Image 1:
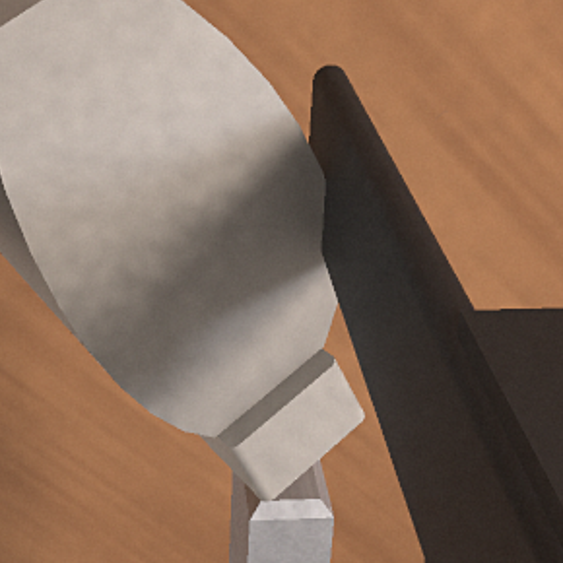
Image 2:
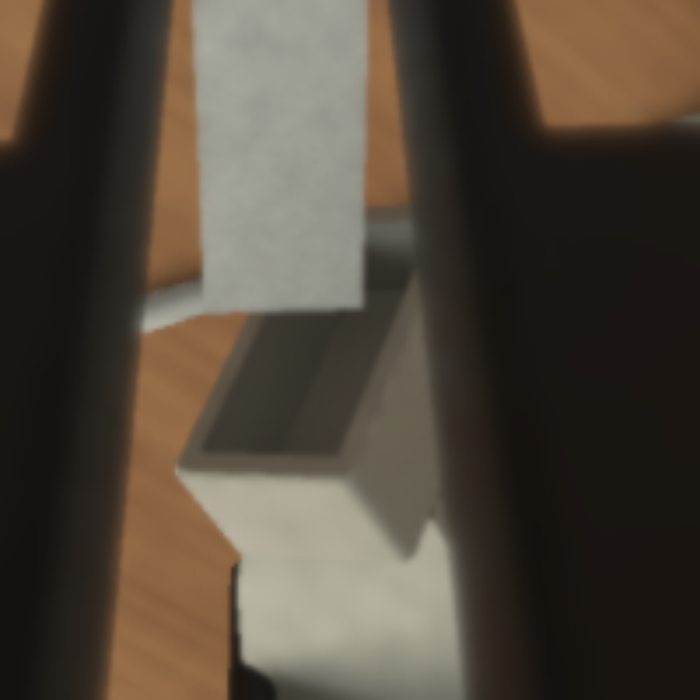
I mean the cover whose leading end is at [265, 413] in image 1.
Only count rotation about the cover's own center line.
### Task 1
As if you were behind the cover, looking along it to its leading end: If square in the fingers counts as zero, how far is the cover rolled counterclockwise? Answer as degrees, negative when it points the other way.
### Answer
25.9
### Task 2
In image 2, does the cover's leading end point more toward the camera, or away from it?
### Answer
Toward
